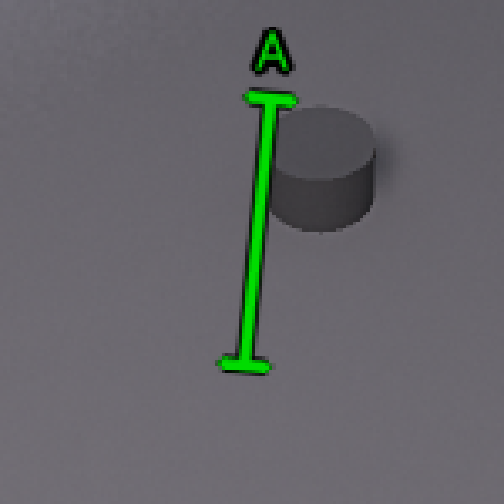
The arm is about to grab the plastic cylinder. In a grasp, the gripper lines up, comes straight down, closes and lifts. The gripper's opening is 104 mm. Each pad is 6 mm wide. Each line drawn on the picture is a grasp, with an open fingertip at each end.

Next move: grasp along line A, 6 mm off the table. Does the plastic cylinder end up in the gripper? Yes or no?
No
